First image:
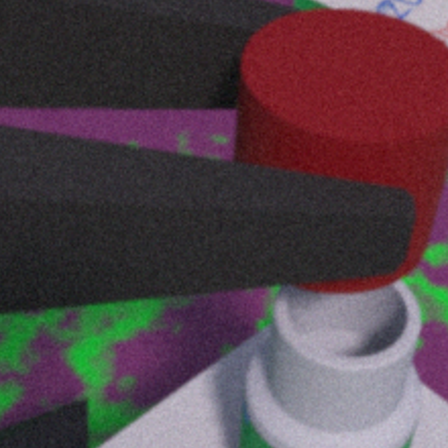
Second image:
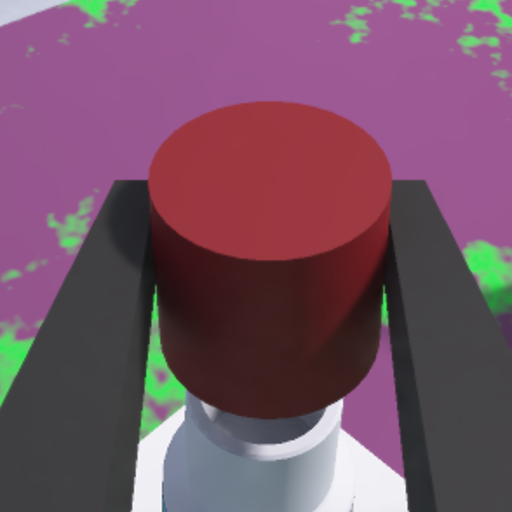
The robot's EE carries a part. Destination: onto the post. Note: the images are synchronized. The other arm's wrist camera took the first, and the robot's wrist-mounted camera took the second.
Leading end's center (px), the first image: (327, 223)
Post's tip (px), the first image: (347, 310)
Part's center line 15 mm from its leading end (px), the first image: (341, 147)
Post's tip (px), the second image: (264, 387)
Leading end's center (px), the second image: (270, 327)
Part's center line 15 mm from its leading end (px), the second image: (270, 250)
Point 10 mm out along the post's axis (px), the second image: (267, 344)
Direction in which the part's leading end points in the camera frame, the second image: [0.00, 0.85, 0.52]
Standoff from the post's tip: 20.1 mm
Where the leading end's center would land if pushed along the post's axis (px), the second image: (264, 417)
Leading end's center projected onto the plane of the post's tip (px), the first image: (315, 307)
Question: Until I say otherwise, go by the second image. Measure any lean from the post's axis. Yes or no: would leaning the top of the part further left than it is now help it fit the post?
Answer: no
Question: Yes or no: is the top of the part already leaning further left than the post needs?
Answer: yes
